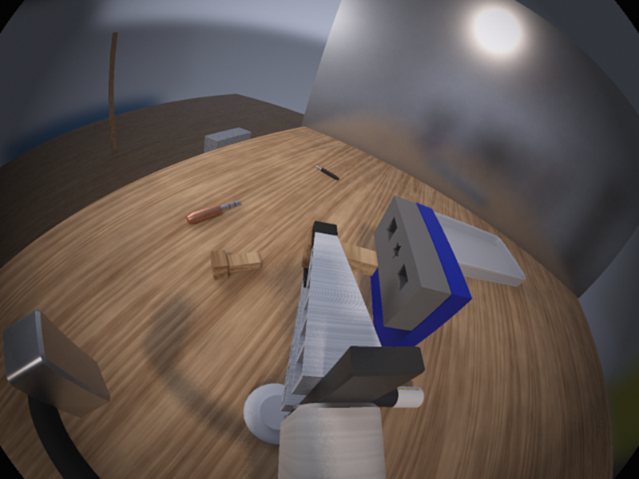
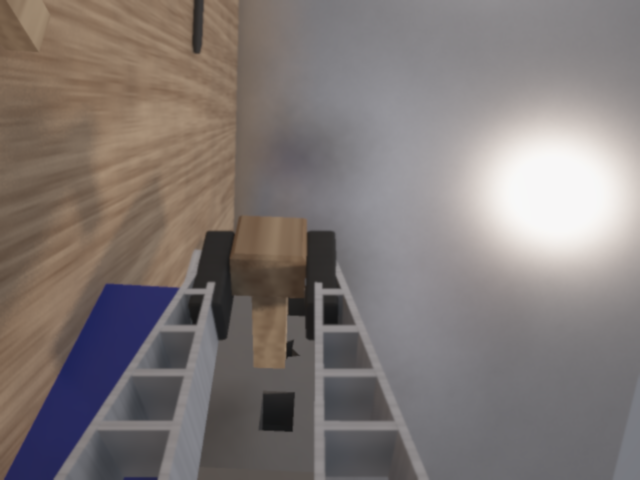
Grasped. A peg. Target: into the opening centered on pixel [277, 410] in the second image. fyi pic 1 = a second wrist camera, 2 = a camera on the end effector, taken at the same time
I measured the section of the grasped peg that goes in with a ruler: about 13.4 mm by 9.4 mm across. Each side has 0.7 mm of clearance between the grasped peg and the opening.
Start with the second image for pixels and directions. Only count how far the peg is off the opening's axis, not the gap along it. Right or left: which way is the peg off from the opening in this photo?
It's off to the left.

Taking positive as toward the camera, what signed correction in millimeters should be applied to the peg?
+9.2 mm

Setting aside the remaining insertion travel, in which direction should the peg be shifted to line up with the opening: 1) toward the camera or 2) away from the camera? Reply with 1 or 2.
1
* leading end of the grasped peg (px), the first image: (374, 263)
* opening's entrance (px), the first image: (402, 277)
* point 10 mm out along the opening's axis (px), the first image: (388, 273)
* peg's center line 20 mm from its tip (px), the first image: (344, 255)
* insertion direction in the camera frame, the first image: [0.96, 0.27, 0.11]
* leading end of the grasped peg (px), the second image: (270, 351)
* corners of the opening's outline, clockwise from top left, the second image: (262, 390), (295, 392), (292, 432), (258, 430)
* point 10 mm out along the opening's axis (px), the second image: (277, 391)
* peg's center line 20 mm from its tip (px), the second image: (270, 304)
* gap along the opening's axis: 17.8 mm
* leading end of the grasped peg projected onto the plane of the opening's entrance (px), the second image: (270, 386)
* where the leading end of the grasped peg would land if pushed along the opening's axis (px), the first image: (397, 270)
